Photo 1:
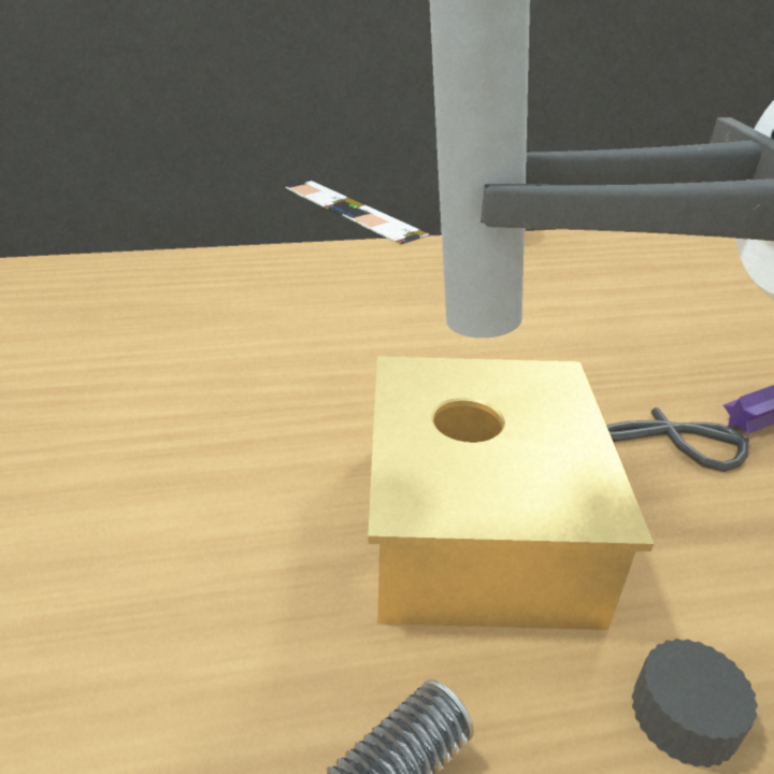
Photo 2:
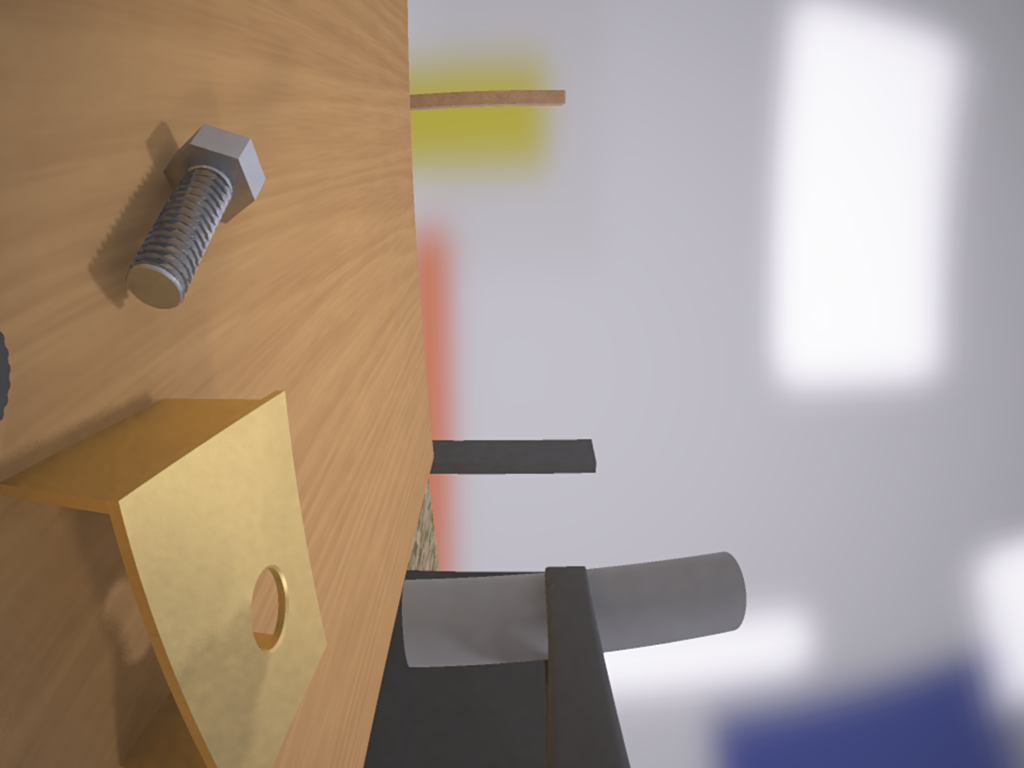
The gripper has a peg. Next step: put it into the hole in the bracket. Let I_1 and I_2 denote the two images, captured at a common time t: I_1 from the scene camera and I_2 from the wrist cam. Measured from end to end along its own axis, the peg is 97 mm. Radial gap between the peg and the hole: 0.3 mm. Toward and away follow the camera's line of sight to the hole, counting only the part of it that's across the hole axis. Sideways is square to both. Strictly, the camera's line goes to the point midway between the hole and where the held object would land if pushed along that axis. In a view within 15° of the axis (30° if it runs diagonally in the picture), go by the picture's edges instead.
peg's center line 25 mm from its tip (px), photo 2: (495, 619)
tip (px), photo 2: (407, 623)
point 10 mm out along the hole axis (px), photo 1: (470, 397)
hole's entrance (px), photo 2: (271, 609)
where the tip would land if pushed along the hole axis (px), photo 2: (269, 611)
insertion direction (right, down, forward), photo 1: [-0.02, 0.82, 0.57]
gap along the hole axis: 4.32 cm
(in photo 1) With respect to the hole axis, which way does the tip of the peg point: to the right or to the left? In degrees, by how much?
7° right
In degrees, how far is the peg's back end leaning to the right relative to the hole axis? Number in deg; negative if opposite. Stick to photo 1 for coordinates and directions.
-7
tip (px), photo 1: (483, 318)
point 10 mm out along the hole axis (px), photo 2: (301, 612)
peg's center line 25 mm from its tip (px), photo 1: (482, 250)
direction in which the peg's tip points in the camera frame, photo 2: [-0.99, 0.04, -0.10]
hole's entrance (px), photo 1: (467, 419)
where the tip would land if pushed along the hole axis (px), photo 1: (471, 419)
